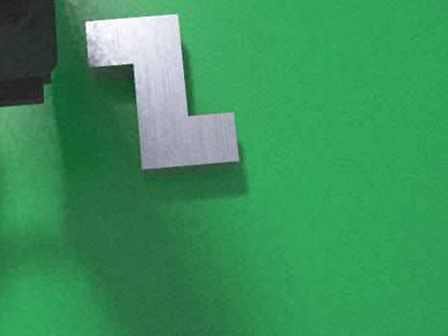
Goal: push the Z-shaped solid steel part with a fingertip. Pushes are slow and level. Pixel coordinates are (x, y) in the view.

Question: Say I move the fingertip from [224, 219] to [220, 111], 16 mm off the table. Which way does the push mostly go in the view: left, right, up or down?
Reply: up

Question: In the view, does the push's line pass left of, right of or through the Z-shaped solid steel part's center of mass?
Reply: Right of it

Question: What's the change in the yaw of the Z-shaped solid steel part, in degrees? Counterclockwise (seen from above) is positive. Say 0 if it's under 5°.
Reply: 25
